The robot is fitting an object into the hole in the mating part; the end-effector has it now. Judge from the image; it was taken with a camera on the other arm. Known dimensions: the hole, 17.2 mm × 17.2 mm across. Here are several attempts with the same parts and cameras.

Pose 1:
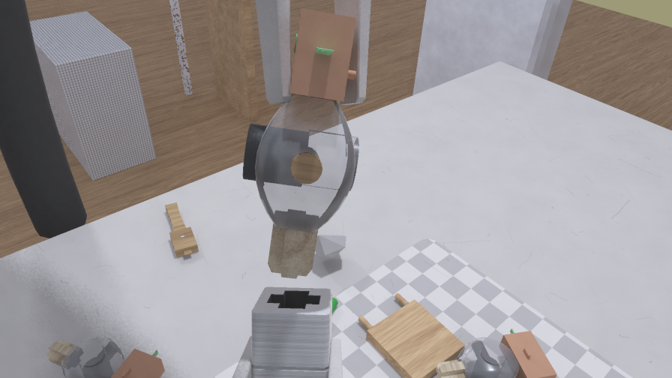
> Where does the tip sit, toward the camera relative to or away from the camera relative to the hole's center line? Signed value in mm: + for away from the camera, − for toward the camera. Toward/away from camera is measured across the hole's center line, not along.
0.7
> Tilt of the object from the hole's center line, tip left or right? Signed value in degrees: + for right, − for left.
-7
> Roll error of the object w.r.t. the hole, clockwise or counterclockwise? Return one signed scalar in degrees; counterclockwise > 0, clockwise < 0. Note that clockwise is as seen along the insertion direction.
7
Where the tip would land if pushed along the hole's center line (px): x=288, y=298

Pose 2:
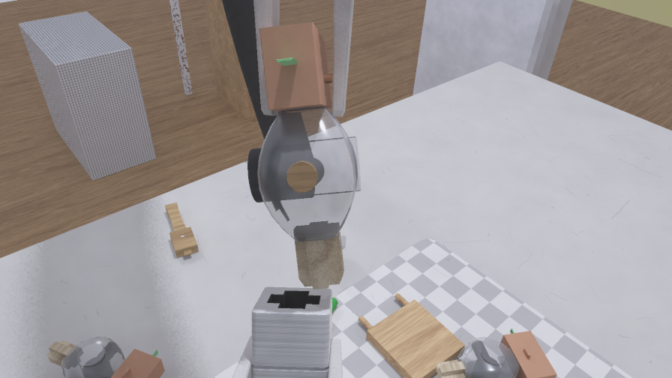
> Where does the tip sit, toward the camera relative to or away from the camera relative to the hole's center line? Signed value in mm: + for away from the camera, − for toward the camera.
0.2
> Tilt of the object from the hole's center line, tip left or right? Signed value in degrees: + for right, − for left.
7
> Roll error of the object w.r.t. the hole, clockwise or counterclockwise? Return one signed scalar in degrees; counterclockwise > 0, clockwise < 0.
-3
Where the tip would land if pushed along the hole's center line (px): x=322, y=298

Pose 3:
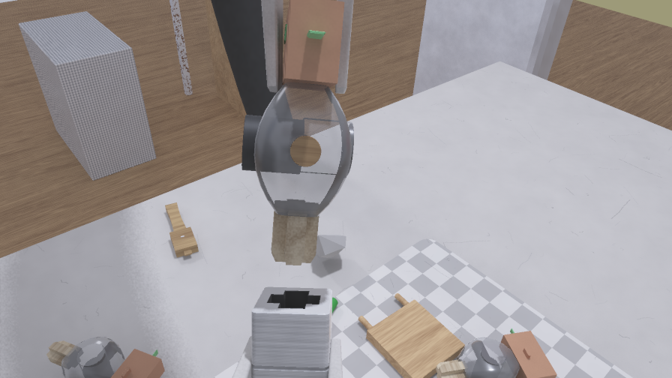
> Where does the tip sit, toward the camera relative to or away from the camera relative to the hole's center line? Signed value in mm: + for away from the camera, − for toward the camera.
2.3
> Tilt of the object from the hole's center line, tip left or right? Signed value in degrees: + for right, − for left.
-4
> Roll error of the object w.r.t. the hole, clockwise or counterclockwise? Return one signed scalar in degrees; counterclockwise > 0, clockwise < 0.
9
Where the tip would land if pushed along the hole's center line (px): x=292, y=296

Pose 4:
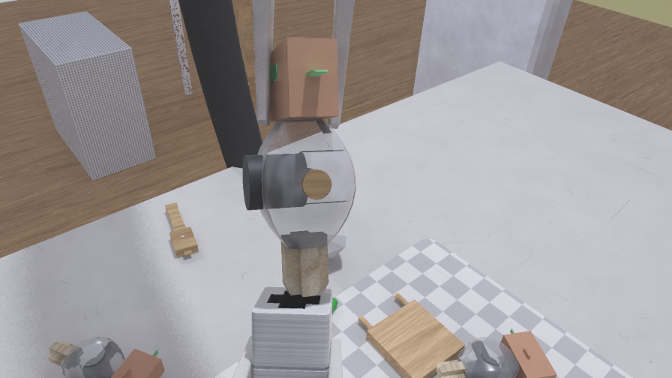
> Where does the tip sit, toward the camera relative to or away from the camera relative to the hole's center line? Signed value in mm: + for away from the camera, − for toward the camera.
2.9
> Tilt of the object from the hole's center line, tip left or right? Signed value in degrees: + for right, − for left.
3
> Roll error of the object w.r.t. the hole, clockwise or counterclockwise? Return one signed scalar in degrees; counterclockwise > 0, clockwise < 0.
19
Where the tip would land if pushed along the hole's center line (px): x=305, y=296

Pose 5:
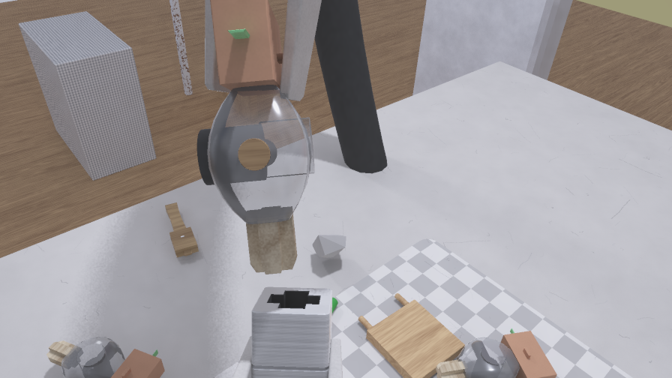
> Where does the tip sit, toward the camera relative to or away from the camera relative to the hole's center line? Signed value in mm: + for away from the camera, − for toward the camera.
-2.9
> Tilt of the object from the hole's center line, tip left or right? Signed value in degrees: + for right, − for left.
6
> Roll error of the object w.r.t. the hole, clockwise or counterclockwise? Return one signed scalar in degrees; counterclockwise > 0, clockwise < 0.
3
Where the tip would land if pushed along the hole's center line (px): x=275, y=302
